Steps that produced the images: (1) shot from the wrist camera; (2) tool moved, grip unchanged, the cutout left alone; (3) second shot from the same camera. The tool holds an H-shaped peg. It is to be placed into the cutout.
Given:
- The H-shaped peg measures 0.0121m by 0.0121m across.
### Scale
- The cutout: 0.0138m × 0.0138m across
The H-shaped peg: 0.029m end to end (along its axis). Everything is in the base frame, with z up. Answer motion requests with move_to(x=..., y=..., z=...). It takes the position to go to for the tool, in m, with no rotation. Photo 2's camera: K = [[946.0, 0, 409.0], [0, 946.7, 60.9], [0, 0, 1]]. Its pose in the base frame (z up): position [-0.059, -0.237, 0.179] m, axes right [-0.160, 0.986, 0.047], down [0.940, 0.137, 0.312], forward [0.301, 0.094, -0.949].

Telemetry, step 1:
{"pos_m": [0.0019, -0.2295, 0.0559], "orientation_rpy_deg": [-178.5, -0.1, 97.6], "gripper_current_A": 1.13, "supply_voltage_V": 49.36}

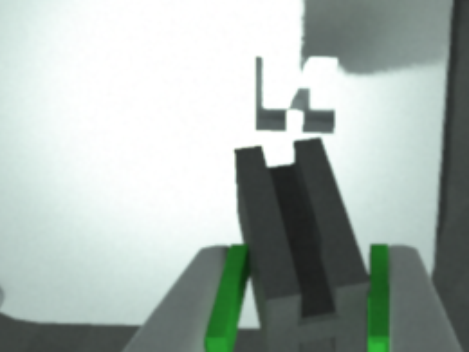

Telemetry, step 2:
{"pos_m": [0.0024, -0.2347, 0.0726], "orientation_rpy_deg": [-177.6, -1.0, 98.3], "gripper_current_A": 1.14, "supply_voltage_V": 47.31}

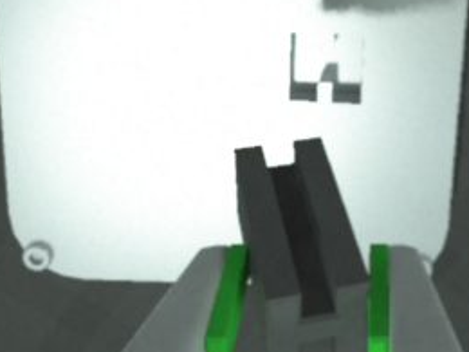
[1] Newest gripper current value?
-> 1.14 A
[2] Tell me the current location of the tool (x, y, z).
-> [0.0024, -0.2347, 0.0726]
